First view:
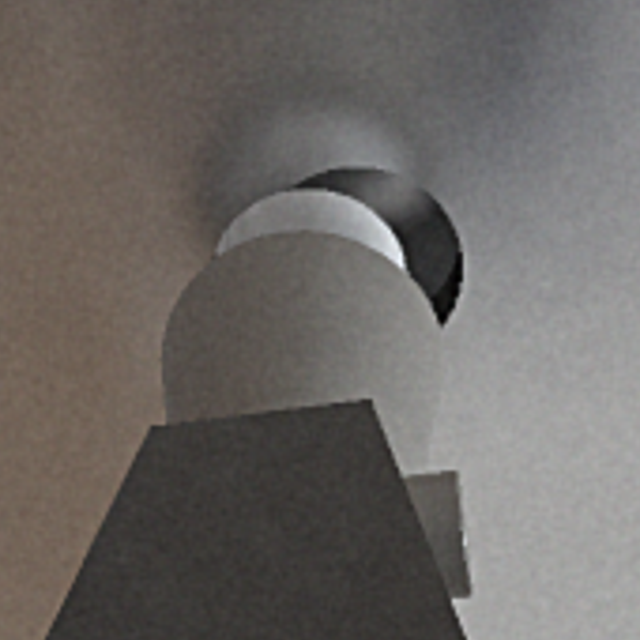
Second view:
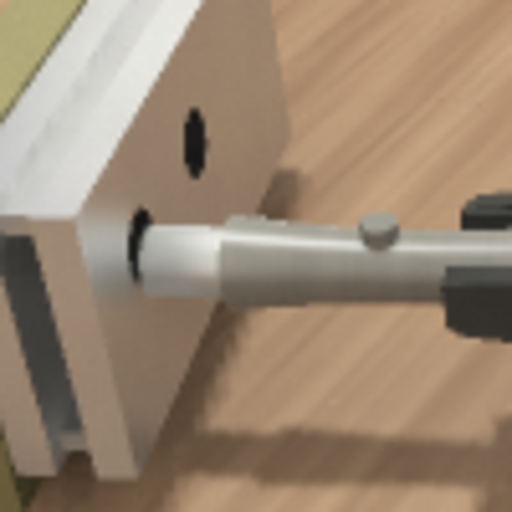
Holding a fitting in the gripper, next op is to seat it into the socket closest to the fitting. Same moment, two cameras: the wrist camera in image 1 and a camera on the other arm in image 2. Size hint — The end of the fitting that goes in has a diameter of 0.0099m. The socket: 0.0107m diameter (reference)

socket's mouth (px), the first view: (356, 268)
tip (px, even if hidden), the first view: (309, 280)
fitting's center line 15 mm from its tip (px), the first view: (301, 390)
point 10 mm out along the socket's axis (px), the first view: (354, 338)
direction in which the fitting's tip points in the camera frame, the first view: [0.03, -0.37, 0.93]
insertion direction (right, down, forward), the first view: [0.03, -0.37, 0.93]
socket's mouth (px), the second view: (141, 246)
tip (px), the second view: (150, 261)
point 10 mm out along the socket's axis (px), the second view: (211, 248)
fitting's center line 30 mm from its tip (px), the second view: (362, 266)
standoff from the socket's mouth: 0.8 mm
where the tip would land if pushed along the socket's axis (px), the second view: (145, 260)
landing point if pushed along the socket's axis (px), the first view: (309, 275)
